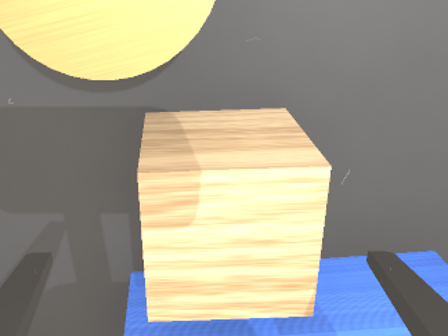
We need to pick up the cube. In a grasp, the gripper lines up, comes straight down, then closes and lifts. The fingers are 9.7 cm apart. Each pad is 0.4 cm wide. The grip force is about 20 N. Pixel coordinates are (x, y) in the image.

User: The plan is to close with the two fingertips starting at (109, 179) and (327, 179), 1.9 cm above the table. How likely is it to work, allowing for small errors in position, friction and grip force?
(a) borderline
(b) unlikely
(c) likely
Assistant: c
